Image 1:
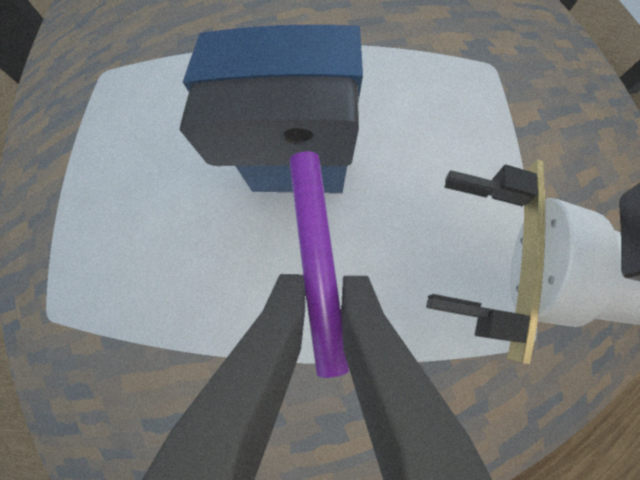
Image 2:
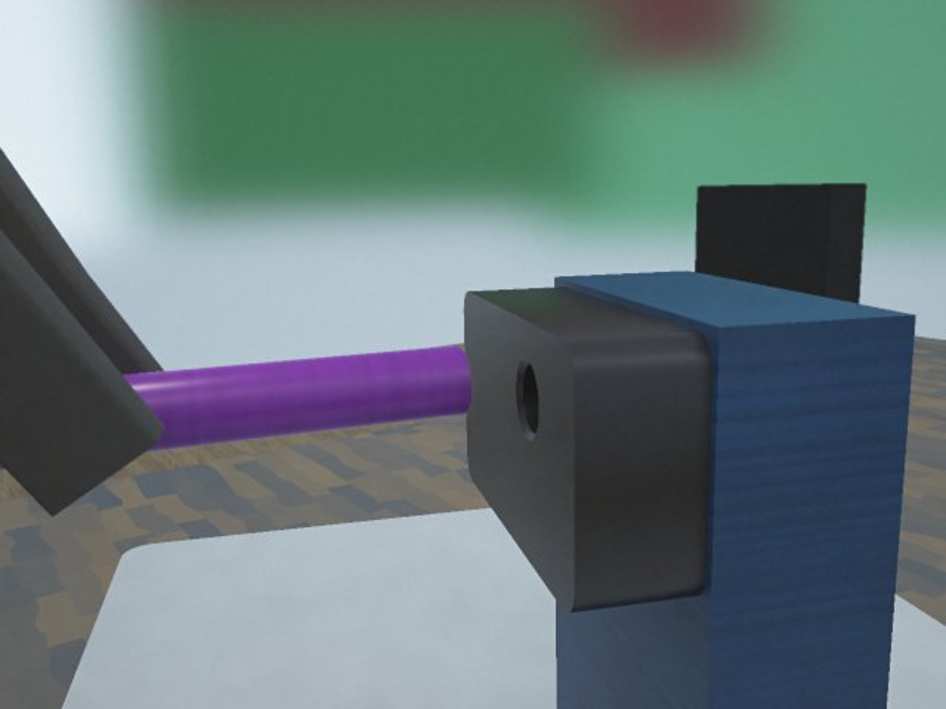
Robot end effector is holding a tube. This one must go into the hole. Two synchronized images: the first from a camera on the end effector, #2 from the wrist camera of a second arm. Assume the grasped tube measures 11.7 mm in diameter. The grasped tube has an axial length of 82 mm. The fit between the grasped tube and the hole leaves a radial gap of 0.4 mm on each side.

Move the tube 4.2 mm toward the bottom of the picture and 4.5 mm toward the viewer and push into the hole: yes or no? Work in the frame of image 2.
No. That move goes the wrong way. Swing the tube's tail end 9° away from the viewer, pivoting on its leading end. Move the tube 4.2 mm toward the bottom of the picture and 4.5 mm away from the viewer. Then push it straight in.
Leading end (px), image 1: (304, 158)
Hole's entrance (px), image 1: (298, 136)
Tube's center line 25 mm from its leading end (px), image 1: (312, 218)
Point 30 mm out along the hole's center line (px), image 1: (294, 203)
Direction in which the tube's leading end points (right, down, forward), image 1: [-0.13, -0.97, 0.22]
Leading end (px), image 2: (458, 380)
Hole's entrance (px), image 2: (527, 399)
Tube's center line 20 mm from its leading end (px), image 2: (342, 392)
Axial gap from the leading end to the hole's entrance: 12.9 mm
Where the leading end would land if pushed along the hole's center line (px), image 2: (532, 374)
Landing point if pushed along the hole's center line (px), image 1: (305, 130)
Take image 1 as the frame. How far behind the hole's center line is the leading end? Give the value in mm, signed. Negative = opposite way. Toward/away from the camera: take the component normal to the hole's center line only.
-5.4
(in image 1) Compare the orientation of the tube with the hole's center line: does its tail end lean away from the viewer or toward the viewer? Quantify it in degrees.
Toward, 1°
